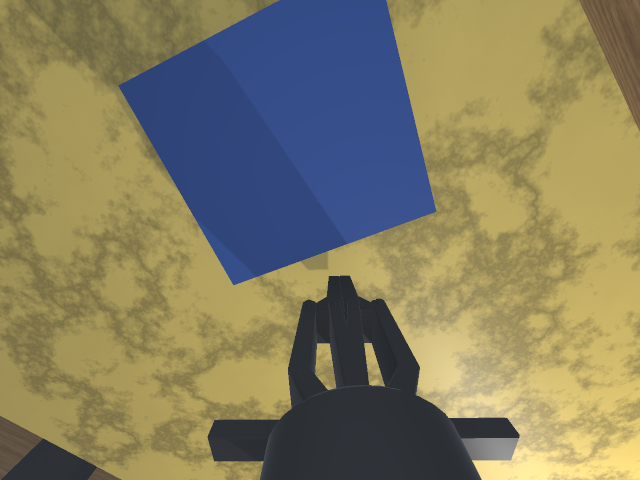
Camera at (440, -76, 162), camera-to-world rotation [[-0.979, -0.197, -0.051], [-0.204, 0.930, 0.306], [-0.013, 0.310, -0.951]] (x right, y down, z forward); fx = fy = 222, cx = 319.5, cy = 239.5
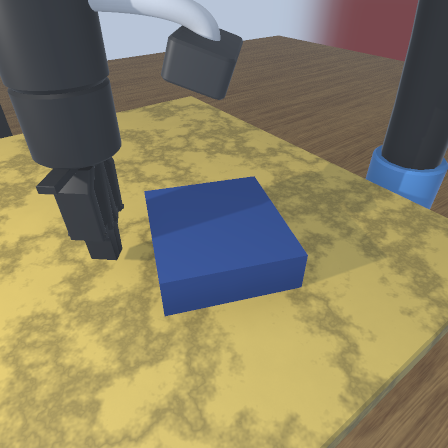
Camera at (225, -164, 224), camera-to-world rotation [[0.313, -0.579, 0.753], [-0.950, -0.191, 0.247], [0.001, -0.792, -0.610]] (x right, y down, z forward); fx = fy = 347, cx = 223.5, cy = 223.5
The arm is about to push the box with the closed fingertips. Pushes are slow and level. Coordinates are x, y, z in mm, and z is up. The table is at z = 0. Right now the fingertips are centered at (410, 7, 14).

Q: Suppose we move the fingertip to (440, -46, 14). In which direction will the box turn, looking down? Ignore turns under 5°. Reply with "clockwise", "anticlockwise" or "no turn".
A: no turn
